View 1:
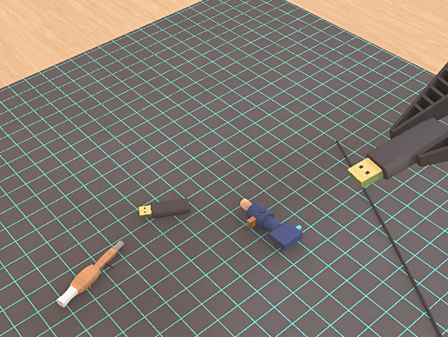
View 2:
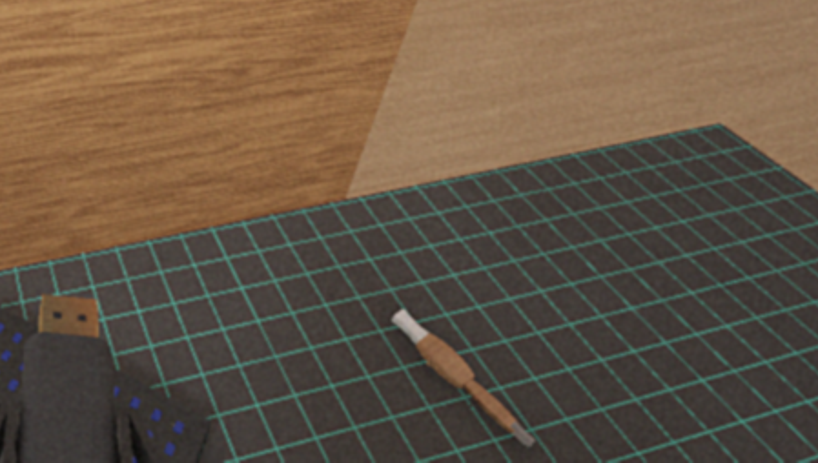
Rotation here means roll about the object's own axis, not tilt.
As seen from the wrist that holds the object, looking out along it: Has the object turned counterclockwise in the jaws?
no
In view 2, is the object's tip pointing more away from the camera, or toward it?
away
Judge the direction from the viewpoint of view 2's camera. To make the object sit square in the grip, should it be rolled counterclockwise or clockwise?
counterclockwise
